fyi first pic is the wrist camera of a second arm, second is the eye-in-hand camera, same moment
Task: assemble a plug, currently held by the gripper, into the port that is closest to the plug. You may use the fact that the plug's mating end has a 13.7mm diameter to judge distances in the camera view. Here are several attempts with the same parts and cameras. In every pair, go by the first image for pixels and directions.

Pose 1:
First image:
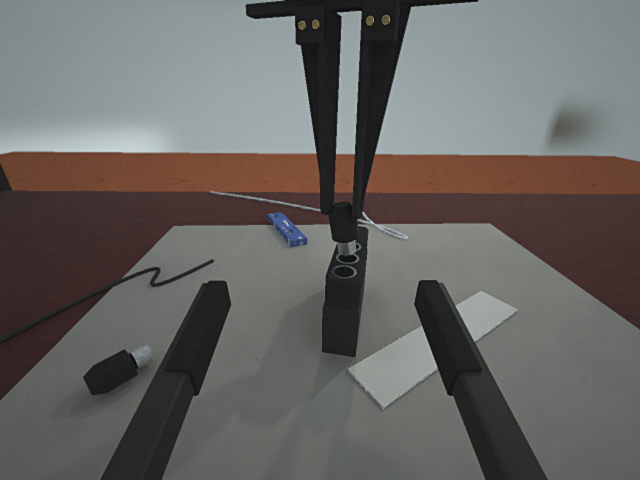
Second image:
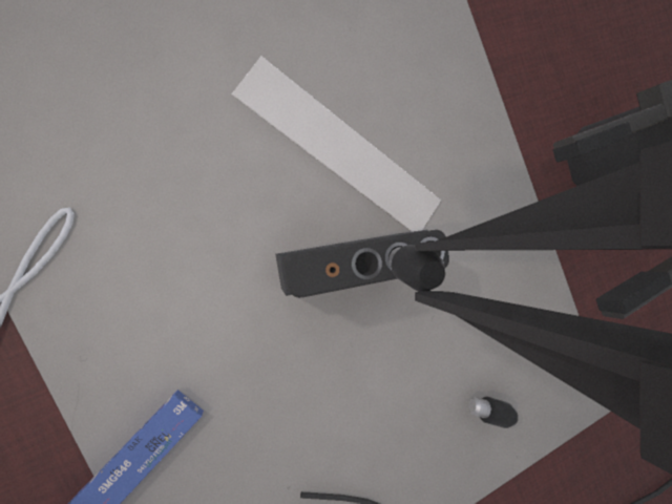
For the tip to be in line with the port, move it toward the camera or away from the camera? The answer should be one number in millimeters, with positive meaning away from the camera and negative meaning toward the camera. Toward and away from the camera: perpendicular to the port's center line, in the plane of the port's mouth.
-1.8
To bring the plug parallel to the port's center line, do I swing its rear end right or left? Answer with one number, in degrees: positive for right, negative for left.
10
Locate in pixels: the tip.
(347, 253)

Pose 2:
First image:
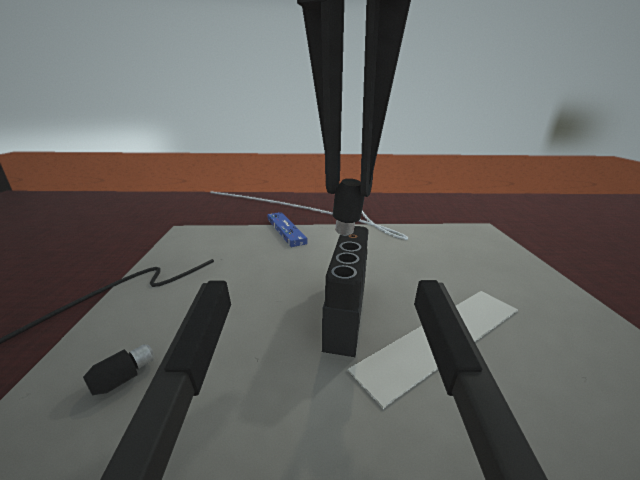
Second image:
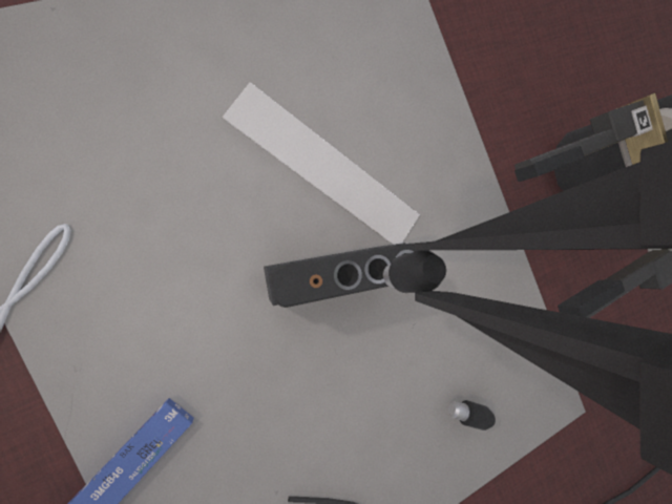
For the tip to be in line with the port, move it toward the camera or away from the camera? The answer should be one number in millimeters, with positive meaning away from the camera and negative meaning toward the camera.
-0.8
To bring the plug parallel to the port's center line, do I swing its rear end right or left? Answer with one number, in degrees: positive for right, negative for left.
-5
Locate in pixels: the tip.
(344, 232)

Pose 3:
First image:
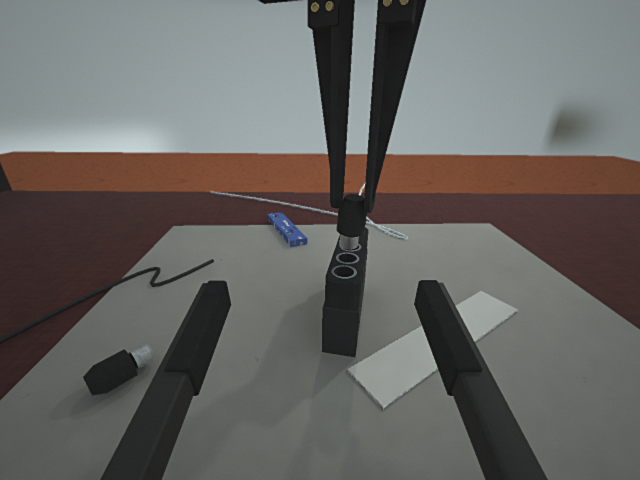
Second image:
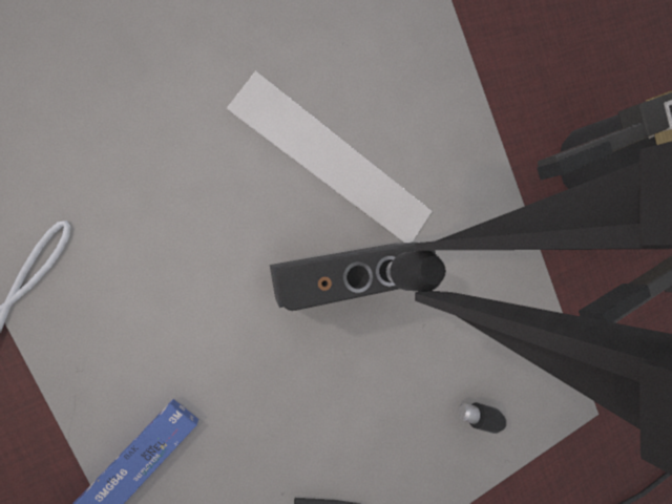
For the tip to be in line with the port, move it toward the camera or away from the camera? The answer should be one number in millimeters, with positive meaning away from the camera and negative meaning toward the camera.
-0.1
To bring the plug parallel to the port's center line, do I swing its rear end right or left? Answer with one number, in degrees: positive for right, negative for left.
-4
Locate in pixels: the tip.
(348, 247)

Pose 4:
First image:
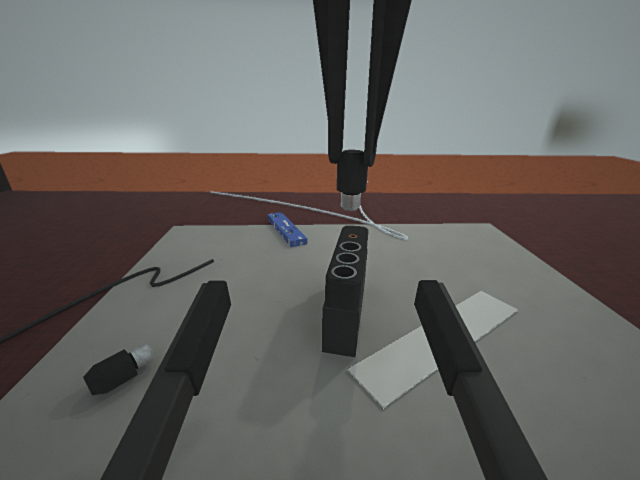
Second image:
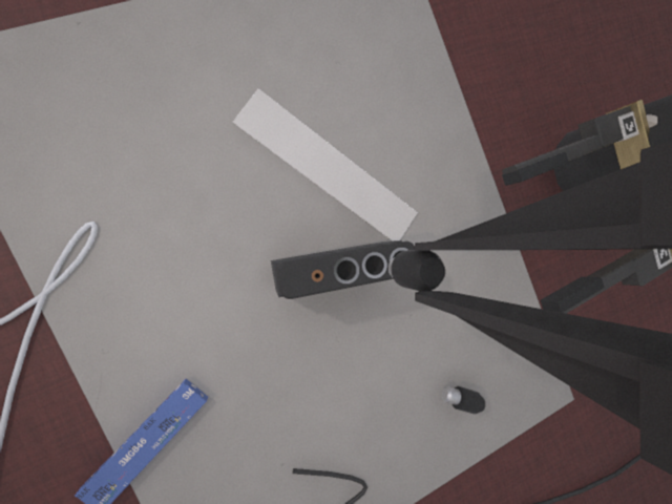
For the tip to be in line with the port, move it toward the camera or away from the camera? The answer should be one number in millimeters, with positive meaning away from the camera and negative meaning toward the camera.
0.0
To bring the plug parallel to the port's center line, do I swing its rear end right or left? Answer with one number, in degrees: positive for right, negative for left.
0
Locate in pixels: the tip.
(350, 208)
